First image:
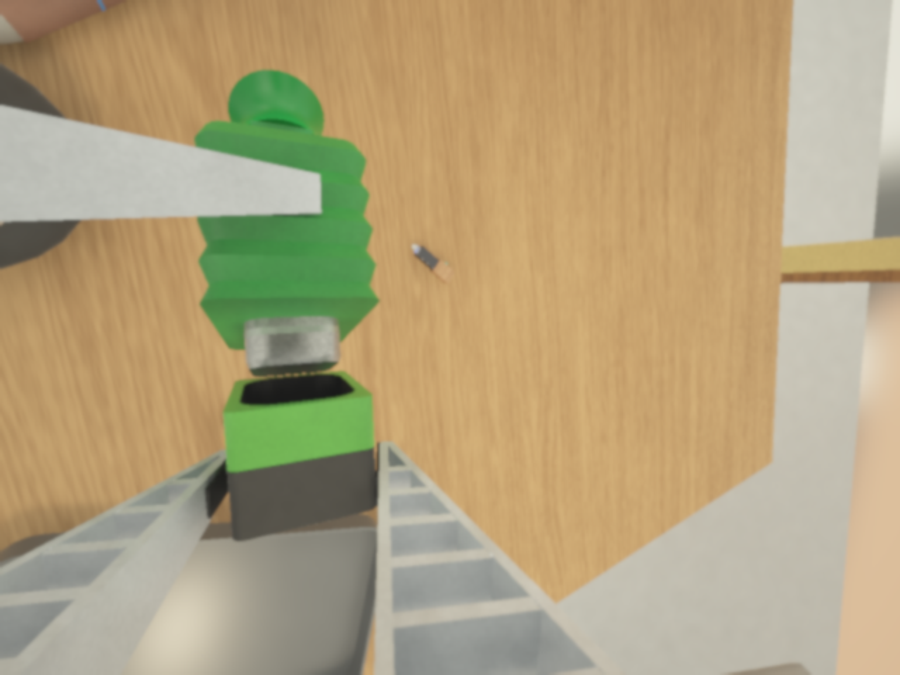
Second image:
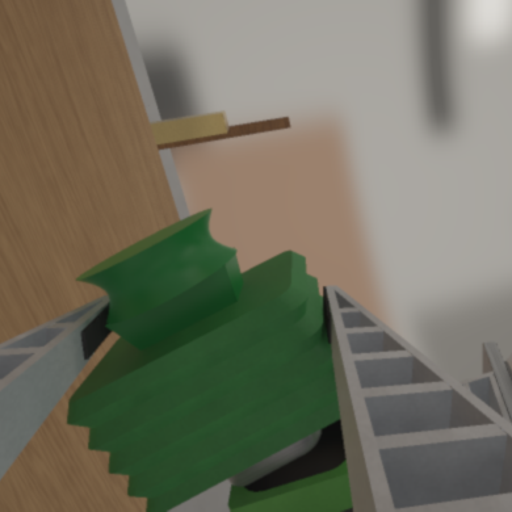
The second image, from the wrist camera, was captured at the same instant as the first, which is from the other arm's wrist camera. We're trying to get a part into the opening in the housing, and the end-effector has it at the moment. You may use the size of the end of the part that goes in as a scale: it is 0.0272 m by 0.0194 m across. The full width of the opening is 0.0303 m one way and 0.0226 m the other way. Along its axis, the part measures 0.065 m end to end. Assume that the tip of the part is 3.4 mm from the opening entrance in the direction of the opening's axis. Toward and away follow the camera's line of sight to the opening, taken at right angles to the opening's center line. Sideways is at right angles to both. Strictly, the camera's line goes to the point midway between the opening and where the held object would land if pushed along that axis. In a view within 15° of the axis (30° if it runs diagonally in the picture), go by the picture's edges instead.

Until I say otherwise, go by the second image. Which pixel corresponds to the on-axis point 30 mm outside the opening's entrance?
[271, 351]
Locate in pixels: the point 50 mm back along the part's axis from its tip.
[181, 293]
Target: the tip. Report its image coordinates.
[278, 438]
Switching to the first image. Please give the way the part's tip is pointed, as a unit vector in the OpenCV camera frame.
[0.12, 0.98, -0.14]
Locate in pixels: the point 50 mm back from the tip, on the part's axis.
[281, 174]
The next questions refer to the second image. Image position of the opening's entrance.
[297, 443]
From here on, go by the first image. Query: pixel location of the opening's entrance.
[297, 387]
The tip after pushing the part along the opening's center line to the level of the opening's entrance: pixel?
[295, 383]
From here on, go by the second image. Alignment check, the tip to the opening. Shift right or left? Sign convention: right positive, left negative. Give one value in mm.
4.4
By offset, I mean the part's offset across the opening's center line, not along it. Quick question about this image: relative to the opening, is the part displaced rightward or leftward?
It's displaced leftward.
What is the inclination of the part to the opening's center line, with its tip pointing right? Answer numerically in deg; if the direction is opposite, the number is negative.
13.8
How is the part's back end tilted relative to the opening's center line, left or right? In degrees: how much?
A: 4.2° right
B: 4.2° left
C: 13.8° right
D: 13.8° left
D
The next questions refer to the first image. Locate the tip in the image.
[294, 369]
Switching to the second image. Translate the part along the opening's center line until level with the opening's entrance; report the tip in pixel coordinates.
[281, 448]
